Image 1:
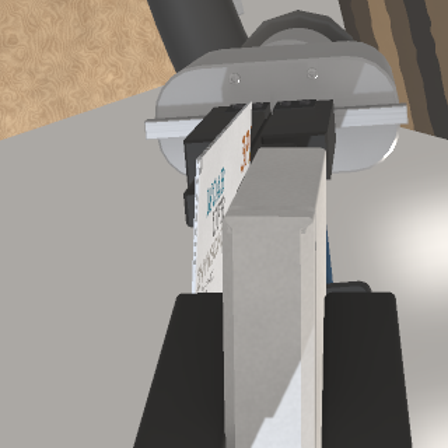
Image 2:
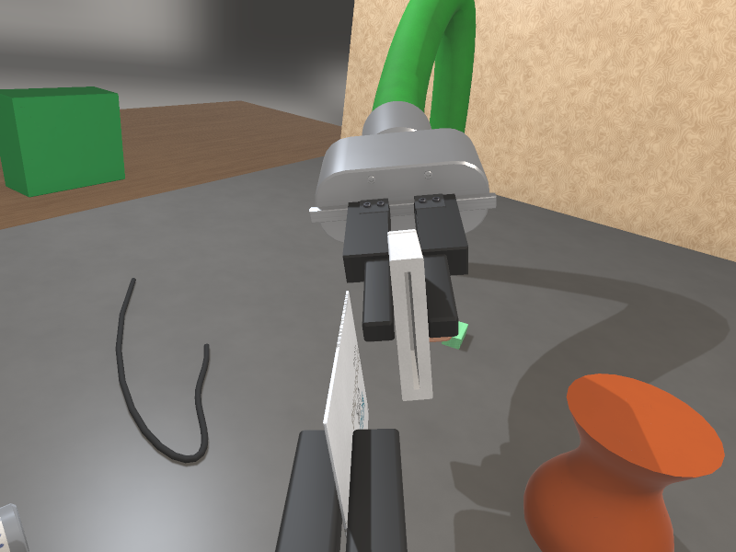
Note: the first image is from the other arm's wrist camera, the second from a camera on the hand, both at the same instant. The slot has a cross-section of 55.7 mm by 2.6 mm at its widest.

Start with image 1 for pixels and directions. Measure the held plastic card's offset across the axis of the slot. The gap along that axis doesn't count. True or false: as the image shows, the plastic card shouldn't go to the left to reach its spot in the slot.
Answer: True

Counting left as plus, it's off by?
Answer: 21.5 mm

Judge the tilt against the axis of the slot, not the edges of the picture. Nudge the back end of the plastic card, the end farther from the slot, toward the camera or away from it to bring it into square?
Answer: Toward the camera

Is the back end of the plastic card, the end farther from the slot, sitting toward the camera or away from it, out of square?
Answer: Away from it
